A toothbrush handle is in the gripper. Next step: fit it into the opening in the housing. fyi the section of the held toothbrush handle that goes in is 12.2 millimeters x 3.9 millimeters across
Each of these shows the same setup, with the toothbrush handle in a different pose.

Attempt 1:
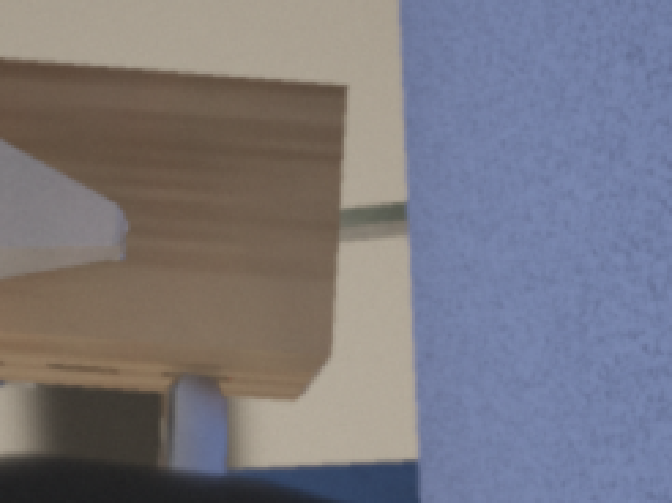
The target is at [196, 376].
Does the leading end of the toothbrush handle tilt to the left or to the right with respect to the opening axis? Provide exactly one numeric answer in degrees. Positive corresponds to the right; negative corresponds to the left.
-2
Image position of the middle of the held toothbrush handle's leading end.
[196, 376]

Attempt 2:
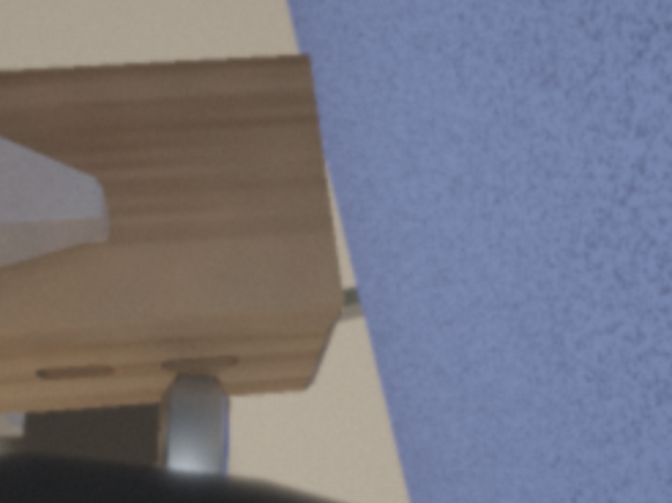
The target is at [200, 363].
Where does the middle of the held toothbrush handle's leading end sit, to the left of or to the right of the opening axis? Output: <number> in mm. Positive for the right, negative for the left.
-0.8
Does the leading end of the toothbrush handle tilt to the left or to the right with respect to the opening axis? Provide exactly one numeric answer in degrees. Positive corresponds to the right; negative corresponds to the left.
+6
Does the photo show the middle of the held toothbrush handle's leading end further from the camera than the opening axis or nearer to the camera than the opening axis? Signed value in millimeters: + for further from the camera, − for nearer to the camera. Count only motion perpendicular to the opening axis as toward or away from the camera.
+3.6
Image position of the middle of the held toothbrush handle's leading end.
[196, 376]

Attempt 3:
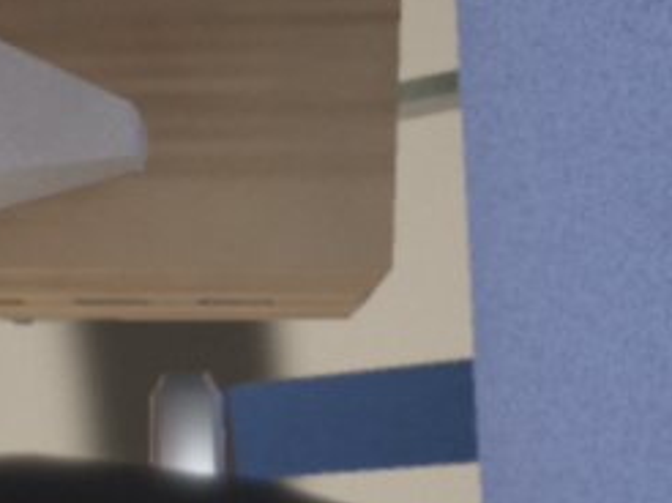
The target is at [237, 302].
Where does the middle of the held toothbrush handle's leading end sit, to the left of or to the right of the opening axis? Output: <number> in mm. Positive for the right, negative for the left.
-8.4
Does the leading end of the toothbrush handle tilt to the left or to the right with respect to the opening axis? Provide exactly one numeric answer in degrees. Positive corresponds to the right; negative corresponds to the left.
-2
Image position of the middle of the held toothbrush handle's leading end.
[185, 372]

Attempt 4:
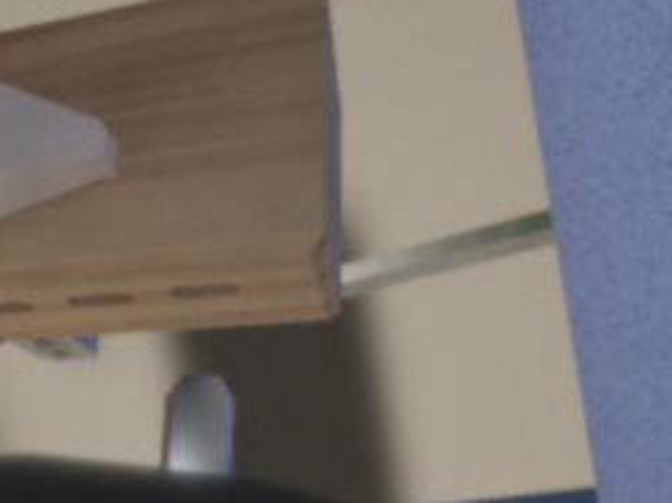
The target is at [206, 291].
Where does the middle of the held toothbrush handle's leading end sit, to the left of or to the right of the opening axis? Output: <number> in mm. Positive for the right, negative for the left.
-0.5
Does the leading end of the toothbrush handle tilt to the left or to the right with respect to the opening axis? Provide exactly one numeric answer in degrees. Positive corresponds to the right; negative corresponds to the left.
+1
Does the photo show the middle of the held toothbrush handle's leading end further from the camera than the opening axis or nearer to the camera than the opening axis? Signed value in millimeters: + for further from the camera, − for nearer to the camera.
-1.7
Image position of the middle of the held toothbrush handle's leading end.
[200, 376]

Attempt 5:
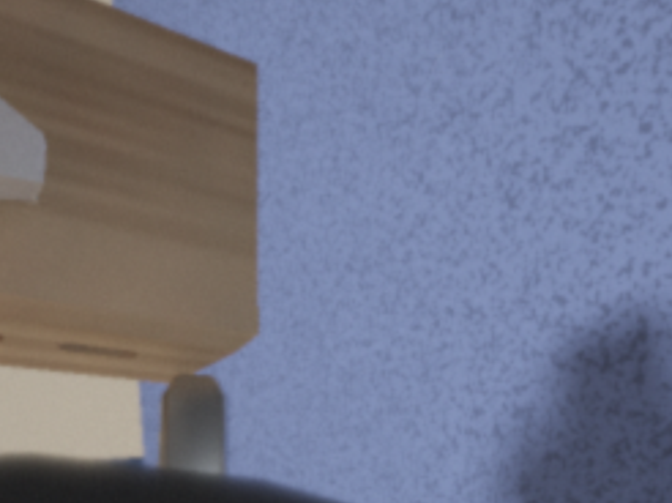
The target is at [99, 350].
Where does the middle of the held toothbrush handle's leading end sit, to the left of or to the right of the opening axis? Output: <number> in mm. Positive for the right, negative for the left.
+16.4
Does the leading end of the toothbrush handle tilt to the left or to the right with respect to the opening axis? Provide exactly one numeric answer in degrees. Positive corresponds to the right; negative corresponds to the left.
+2
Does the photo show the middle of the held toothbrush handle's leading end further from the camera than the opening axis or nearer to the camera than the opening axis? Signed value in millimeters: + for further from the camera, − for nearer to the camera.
+5.5
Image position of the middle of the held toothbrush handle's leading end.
[196, 376]

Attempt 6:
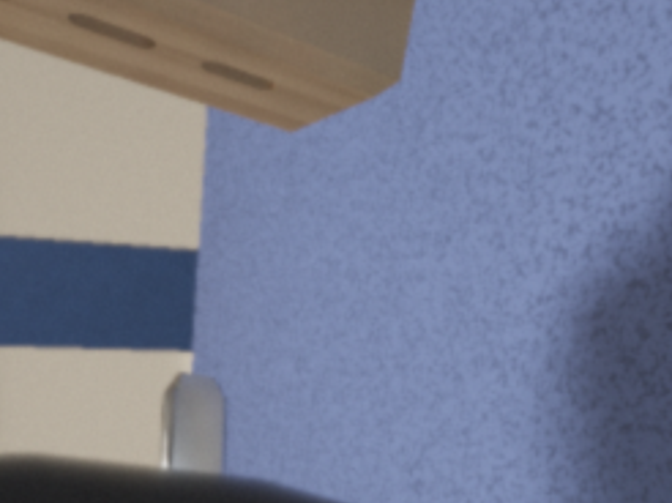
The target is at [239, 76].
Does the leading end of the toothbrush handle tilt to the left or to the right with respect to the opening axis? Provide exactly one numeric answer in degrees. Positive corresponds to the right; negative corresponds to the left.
-6
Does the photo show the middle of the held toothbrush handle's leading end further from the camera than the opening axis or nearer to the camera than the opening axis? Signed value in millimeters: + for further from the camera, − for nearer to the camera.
-4.1
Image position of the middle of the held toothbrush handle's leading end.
[196, 376]

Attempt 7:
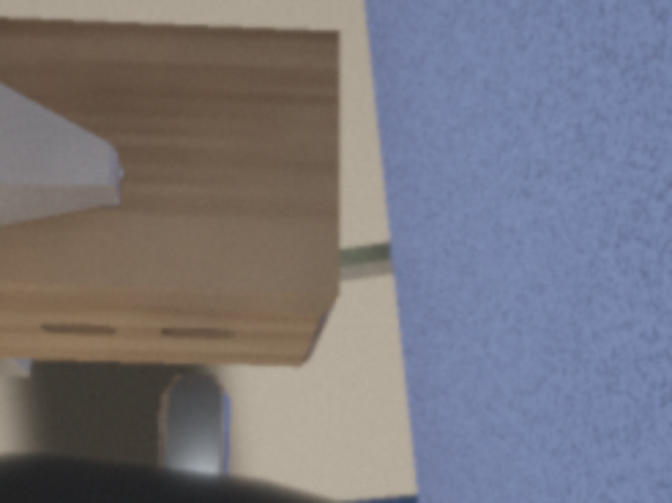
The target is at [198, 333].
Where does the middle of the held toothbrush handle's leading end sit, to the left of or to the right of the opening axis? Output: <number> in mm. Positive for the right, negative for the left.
0.0
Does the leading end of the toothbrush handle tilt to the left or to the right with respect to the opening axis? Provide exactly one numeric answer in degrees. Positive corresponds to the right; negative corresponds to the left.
0
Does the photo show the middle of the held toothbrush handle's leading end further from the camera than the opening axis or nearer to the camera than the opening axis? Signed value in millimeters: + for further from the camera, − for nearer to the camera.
0.0
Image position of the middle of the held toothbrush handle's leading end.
[196, 376]

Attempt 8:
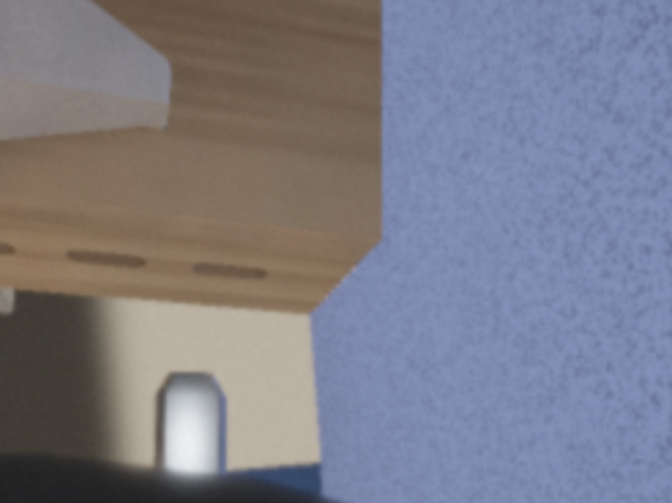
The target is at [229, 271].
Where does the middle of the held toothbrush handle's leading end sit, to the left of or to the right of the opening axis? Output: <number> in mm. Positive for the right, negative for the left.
-6.1
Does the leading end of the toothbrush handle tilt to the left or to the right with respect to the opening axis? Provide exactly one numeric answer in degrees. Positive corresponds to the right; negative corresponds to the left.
-1
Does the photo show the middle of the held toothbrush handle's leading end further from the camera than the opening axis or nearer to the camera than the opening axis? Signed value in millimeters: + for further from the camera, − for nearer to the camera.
-2.6
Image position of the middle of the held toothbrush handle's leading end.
[190, 372]
